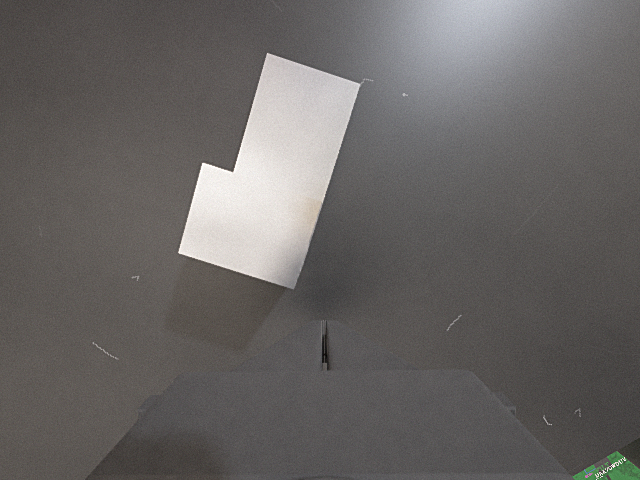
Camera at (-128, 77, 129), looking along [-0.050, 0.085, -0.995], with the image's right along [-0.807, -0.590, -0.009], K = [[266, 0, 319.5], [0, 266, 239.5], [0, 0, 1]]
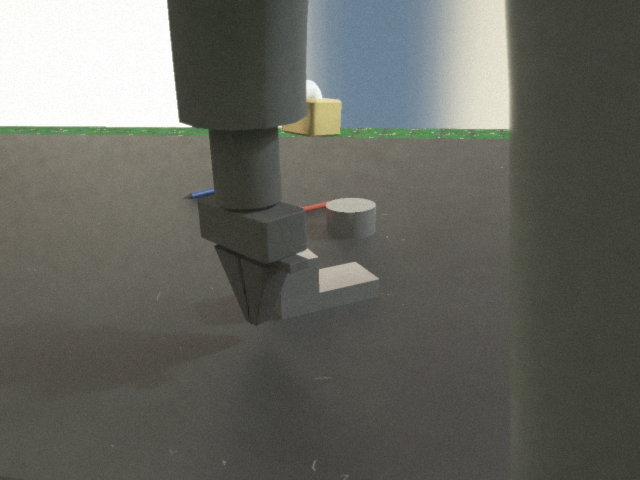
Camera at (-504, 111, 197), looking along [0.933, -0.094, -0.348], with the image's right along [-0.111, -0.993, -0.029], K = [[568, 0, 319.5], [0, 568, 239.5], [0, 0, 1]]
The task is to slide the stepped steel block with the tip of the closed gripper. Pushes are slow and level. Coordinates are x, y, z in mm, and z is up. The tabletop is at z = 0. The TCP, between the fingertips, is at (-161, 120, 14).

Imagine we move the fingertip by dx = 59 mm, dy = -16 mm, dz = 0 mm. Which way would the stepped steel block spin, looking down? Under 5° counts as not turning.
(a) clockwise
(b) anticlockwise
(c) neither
a

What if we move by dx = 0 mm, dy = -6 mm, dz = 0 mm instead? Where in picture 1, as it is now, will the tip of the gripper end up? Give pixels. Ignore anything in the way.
(331, 322)

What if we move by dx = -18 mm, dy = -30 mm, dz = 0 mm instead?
(395, 303)

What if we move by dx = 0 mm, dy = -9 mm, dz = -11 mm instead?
(334, 308)

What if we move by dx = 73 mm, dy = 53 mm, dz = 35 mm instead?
(46, 379)

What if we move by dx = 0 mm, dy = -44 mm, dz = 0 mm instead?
(383, 255)
